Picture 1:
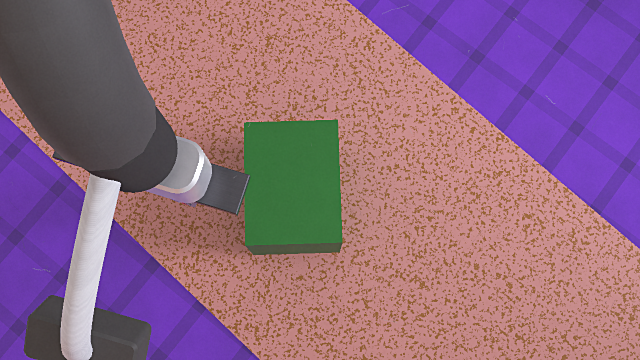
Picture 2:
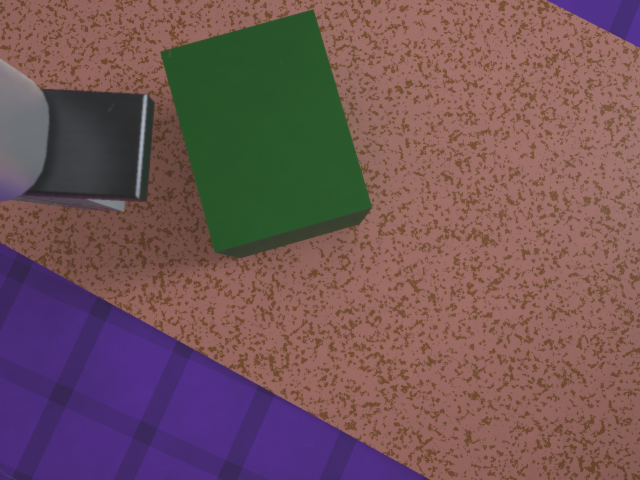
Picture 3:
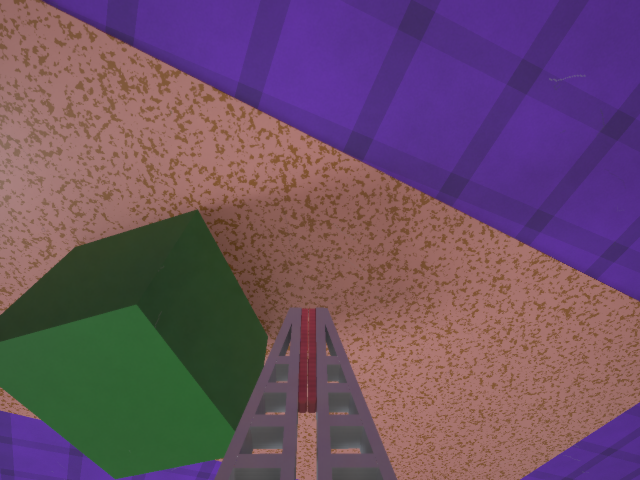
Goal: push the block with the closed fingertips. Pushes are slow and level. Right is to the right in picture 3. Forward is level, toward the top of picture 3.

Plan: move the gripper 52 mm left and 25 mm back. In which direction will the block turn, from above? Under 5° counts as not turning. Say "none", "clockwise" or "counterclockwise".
none

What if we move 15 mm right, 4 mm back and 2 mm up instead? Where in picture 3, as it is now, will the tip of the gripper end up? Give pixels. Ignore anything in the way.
[349, 323]

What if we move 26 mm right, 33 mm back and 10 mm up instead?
[375, 392]
